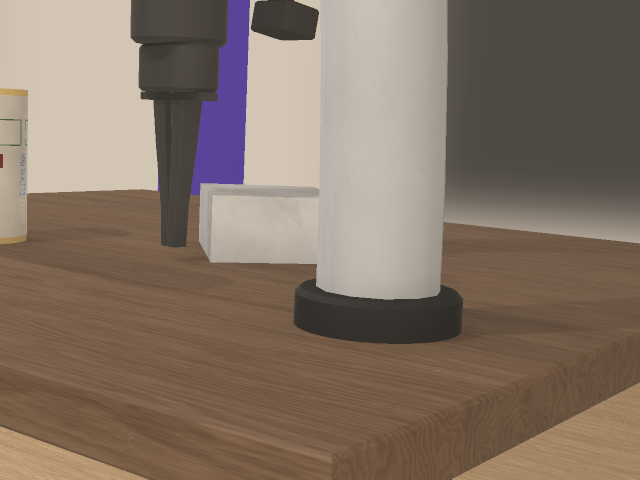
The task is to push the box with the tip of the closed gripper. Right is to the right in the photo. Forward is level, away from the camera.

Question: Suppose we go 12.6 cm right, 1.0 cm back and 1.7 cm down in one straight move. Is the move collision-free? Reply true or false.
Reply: false
